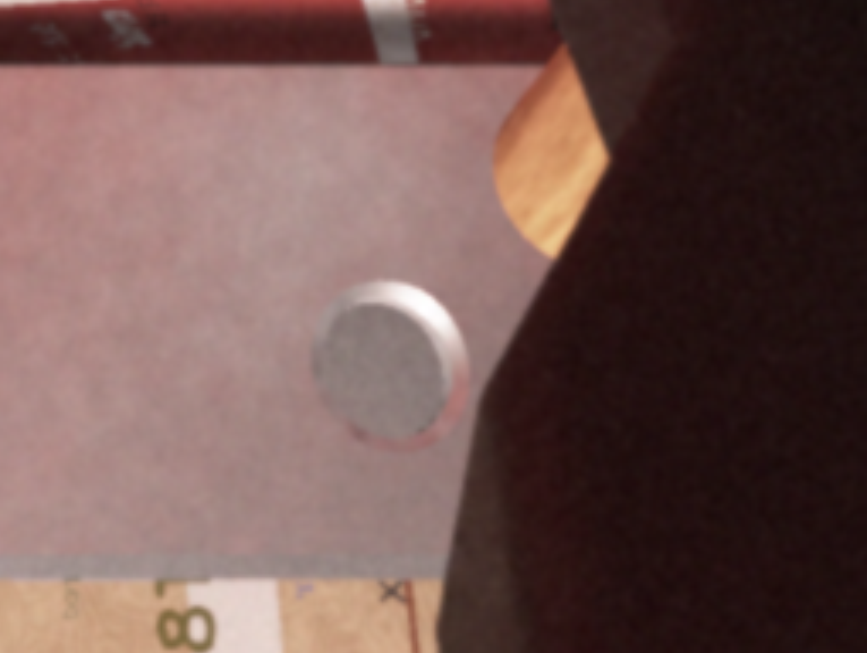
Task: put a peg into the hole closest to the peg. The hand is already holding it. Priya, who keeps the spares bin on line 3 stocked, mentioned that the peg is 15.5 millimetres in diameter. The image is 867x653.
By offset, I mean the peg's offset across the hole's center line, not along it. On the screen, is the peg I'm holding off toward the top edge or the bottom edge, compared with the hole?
top
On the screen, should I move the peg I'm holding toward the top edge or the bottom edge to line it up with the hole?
bottom
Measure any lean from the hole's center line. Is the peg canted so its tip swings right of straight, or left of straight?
Right
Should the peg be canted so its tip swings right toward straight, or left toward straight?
Left
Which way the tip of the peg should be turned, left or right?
It should be turned to the left.
